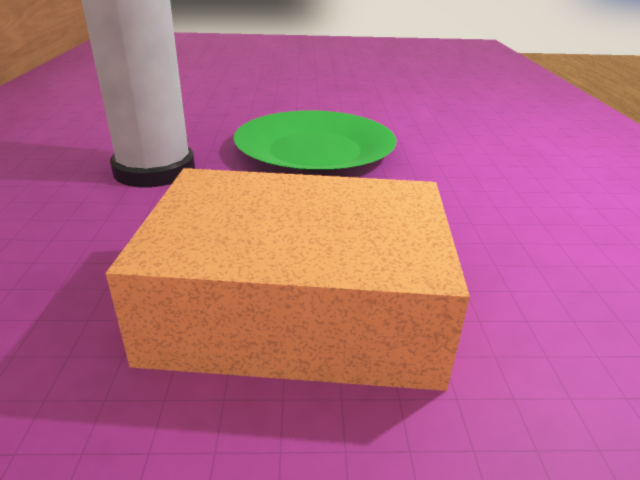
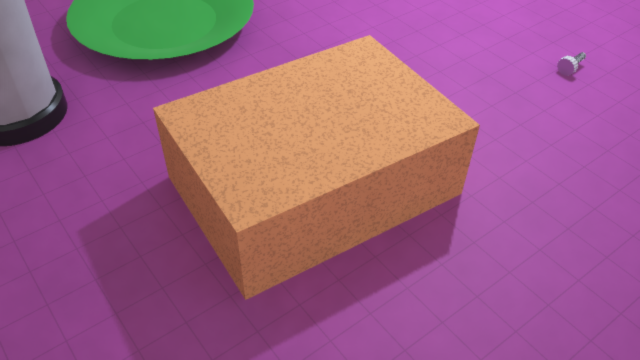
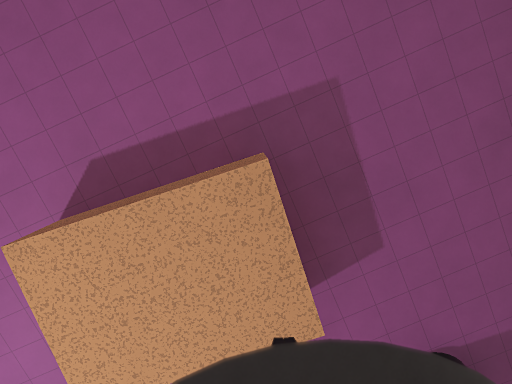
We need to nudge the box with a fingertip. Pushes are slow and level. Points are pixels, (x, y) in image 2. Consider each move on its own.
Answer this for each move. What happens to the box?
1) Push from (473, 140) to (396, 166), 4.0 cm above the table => It slides, and turns clockwise by about 15° (seen from above).
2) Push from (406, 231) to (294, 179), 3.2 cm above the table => It slides, and turns clockwise by about 25° (seen from above).
